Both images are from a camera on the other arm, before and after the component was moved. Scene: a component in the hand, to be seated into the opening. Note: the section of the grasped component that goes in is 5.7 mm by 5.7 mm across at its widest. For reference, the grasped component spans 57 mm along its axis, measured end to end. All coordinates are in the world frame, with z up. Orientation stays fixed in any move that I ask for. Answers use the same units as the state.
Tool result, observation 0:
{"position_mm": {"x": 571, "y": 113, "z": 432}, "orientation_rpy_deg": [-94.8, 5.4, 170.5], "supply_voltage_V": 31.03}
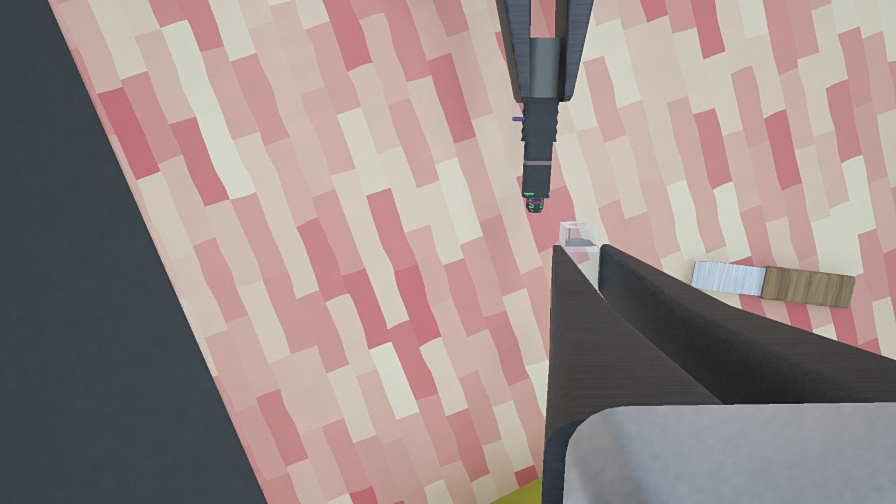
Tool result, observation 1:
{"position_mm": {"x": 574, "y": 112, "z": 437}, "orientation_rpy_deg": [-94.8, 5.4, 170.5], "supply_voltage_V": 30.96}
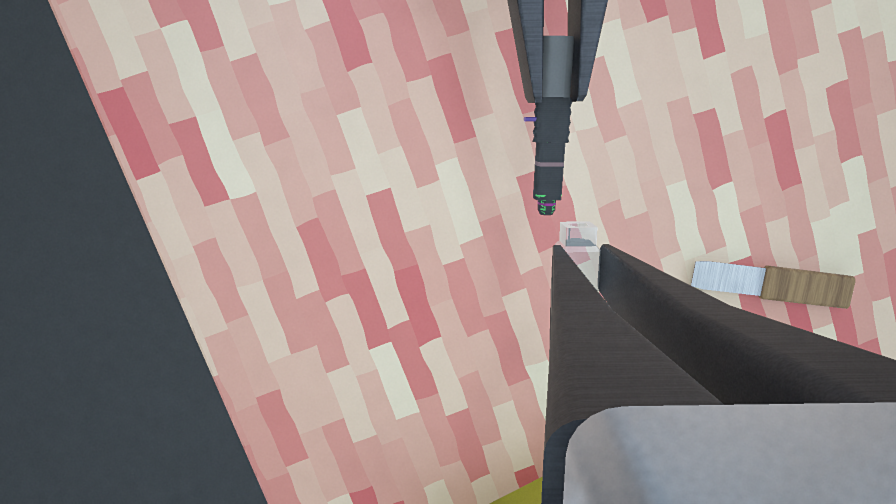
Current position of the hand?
{"x": 574, "y": 112, "z": 437}
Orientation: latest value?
[-94.8, 5.4, 170.5]
